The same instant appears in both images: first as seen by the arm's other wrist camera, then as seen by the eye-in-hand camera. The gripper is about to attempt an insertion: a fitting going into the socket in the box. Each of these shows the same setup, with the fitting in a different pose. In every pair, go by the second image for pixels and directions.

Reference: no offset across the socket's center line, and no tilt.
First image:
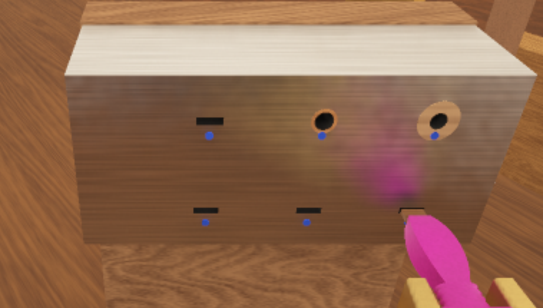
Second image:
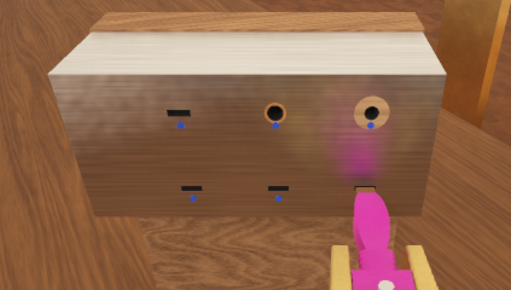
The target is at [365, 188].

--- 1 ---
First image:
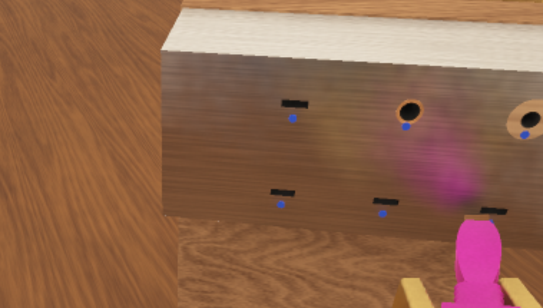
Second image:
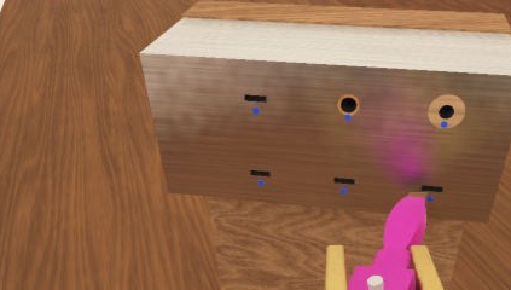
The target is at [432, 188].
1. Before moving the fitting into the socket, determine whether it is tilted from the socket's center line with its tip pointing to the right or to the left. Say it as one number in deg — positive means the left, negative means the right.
-11
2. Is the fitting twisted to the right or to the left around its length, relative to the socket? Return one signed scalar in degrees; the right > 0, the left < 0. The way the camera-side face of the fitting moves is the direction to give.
-13
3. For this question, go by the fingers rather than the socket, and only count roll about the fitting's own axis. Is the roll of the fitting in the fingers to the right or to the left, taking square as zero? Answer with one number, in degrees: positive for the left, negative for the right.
13
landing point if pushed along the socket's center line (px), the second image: [418, 192]
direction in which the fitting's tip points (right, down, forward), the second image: [0.36, -0.58, 0.73]
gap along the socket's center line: 1 mm

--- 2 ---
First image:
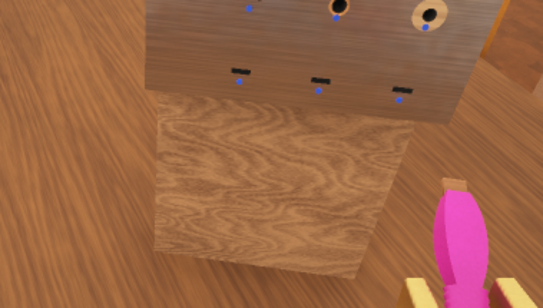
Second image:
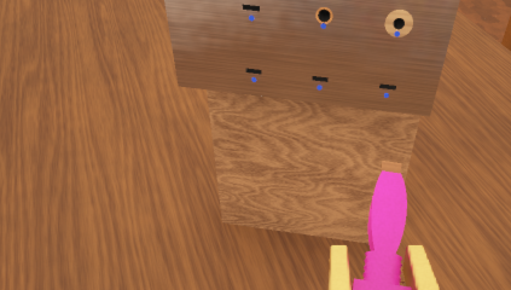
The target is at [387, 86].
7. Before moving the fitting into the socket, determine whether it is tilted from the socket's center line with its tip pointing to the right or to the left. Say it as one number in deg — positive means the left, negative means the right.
-1
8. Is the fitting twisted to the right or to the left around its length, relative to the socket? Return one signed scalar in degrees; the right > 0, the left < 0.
2
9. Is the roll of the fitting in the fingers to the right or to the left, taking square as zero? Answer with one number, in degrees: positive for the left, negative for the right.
-2
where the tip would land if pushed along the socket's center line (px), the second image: [398, 60]
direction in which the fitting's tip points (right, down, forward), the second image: [0.15, -0.85, 0.50]
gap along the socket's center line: 65 mm
